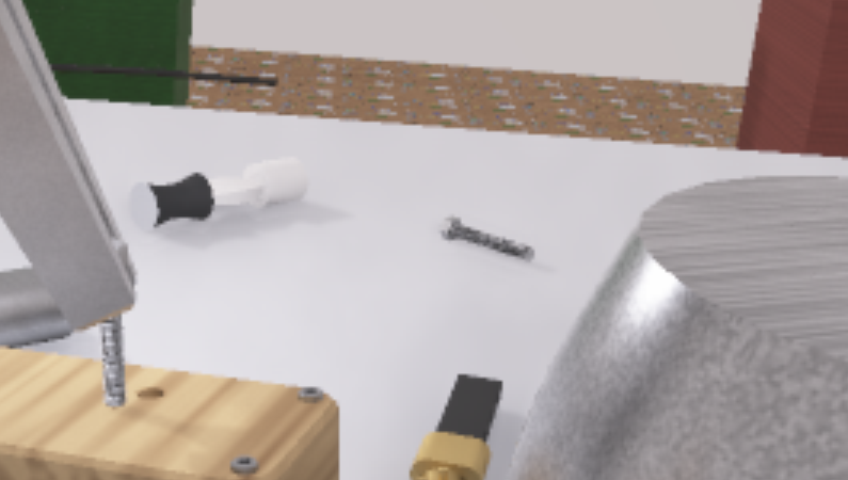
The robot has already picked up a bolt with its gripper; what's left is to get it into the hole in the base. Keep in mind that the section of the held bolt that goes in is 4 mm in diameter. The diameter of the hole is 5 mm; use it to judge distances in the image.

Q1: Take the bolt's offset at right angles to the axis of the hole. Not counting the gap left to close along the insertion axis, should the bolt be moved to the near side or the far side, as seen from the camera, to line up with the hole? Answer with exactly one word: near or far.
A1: far
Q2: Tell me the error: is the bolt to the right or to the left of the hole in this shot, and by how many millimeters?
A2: To the left, 6.4 millimeters
